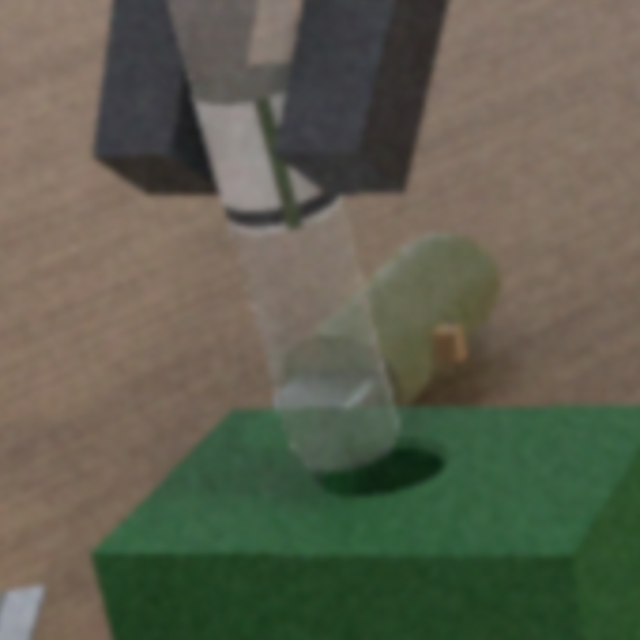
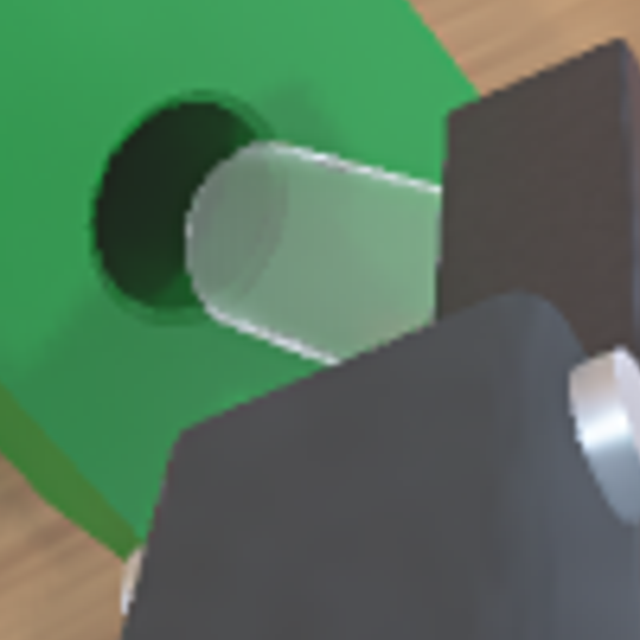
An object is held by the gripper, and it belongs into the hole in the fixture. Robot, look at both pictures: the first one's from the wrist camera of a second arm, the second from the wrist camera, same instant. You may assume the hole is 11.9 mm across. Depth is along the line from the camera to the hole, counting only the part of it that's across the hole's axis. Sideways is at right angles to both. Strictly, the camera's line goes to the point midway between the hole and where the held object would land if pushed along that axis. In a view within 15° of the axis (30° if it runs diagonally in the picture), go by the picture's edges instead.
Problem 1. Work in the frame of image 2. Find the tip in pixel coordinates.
(251, 231)

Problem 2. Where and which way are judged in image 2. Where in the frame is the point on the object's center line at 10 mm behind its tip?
(353, 265)

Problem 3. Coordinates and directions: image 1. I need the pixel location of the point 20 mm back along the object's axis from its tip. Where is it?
(297, 257)

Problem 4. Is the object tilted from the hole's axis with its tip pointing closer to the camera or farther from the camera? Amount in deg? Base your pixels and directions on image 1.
3° farther

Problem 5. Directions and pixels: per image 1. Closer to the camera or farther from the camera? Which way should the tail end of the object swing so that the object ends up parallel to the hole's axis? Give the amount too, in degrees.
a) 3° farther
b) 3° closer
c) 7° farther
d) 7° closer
a

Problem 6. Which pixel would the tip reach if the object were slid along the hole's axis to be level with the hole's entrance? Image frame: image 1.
(352, 471)

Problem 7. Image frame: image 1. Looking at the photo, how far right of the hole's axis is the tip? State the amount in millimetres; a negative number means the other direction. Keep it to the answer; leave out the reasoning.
-2.8

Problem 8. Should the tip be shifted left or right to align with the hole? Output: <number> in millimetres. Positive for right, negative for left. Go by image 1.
2.8

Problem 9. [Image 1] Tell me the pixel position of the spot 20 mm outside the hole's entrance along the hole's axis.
(344, 272)

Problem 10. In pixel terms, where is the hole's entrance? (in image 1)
(382, 466)

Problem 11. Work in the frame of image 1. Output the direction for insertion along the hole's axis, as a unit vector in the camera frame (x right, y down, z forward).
[0.10, 0.90, 0.43]

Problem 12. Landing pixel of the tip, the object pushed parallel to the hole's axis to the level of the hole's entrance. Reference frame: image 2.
(229, 221)

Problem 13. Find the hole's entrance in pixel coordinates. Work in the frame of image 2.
(191, 207)

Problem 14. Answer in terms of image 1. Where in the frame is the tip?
(347, 446)
